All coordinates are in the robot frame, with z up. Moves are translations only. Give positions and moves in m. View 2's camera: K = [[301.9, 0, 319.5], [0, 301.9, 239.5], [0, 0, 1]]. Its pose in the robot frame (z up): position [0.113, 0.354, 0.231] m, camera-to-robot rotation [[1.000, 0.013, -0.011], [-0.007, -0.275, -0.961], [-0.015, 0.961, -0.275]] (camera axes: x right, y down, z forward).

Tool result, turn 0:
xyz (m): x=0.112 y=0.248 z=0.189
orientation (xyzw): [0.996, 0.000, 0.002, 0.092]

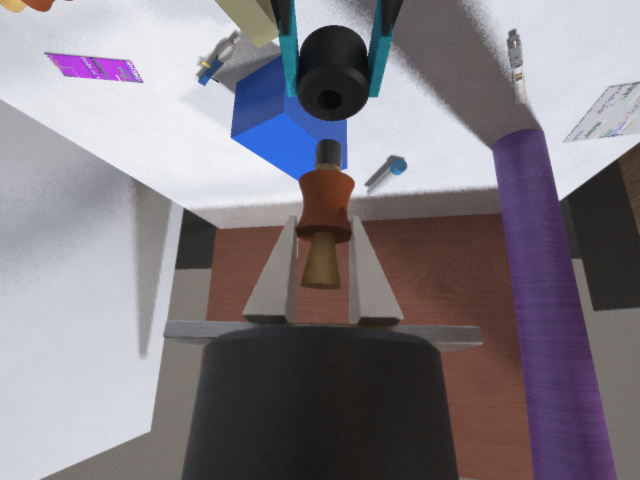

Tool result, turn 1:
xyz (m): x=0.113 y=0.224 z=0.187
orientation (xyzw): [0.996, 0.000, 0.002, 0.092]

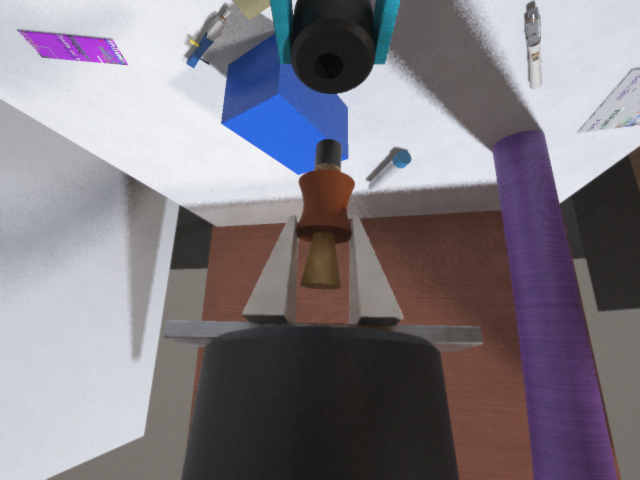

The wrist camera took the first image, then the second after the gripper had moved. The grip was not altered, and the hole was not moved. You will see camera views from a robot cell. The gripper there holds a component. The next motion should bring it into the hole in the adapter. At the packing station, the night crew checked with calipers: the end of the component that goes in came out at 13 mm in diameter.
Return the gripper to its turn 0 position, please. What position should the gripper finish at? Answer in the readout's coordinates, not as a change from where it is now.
x=0.112 y=0.248 z=0.189
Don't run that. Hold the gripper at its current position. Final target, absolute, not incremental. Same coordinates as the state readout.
x=0.113 y=0.224 z=0.187
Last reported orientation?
[0.996, 0.000, 0.002, 0.092]
